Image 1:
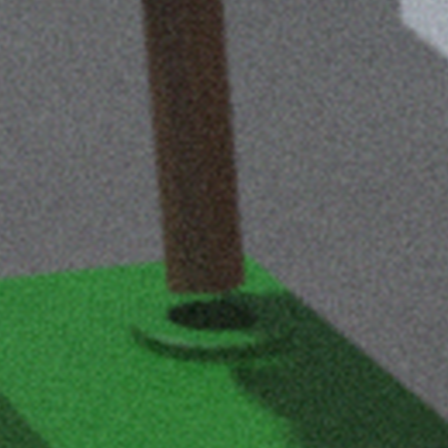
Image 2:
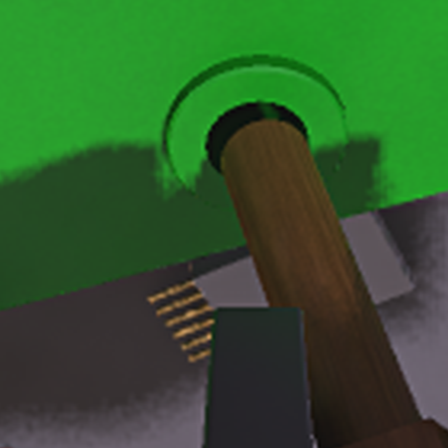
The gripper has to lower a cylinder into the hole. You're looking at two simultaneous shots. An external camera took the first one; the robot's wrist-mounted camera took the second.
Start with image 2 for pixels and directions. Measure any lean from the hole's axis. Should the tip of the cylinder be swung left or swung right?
It should be swung right.
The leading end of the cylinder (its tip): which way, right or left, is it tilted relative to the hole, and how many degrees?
Left, 7.1°
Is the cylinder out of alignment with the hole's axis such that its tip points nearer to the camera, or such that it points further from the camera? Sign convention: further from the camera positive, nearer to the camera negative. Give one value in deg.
5.4
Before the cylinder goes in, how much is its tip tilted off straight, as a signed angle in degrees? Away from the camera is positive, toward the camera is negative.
+5.4°
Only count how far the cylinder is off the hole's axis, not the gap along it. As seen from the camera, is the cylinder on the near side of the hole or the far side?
near
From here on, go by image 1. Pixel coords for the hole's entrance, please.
x=211, y=315
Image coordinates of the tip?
x=206, y=285
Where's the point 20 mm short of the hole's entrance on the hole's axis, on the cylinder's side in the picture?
x=218, y=155
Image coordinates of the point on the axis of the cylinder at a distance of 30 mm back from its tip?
x=184, y=35
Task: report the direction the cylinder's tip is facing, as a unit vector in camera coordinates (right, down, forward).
[0.12, 0.93, 0.34]
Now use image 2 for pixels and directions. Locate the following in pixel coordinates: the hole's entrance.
x=257, y=143
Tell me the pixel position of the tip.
x=264, y=159
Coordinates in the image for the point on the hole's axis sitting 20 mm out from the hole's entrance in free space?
x=273, y=265
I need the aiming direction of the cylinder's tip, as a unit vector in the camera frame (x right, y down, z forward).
[-0.18, -0.62, 0.77]
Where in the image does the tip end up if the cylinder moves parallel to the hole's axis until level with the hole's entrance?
x=261, y=138
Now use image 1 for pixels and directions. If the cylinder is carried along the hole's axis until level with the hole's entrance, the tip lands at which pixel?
x=205, y=314
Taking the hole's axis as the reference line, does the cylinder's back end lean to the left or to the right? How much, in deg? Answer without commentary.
left, 6.9 deg
